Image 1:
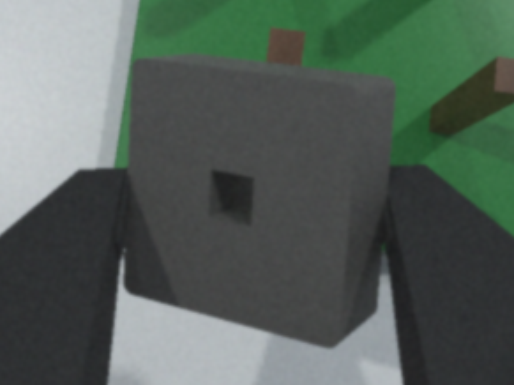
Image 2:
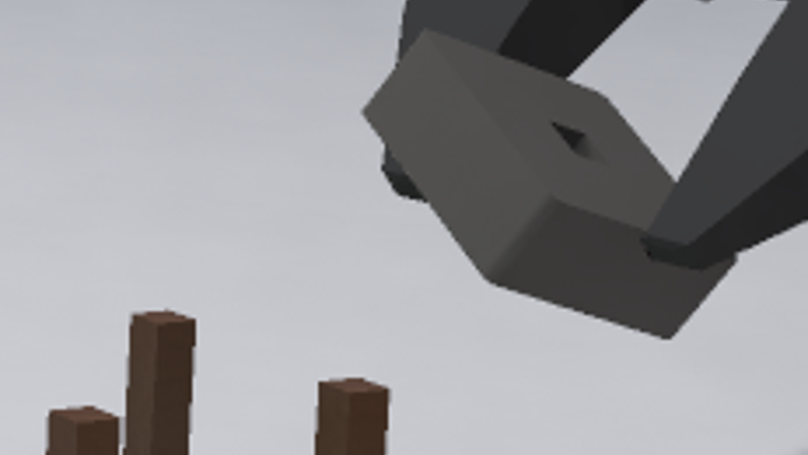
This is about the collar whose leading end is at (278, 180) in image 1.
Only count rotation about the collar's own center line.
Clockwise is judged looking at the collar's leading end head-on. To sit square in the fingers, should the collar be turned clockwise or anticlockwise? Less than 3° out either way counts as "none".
Clockwise

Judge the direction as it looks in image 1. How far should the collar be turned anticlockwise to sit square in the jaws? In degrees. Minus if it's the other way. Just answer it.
5
